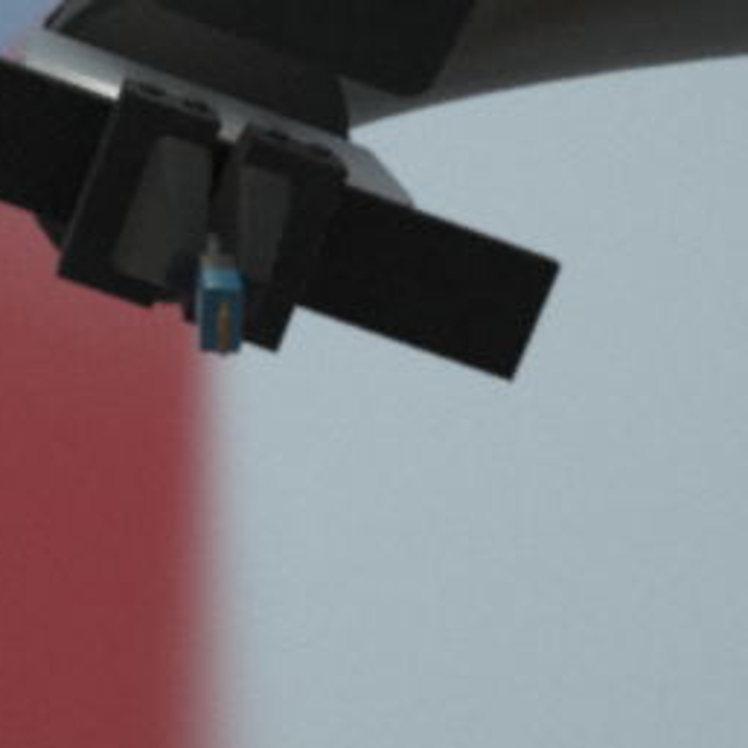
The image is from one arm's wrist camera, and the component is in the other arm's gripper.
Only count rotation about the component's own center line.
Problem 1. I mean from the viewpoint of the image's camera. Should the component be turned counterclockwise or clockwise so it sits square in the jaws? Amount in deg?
18 degrees clockwise
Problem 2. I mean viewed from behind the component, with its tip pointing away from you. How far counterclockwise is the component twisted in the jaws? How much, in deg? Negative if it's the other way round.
-18
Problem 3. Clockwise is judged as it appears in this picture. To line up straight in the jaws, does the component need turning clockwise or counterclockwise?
clockwise
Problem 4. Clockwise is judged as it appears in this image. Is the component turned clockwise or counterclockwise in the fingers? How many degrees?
18 degrees counterclockwise
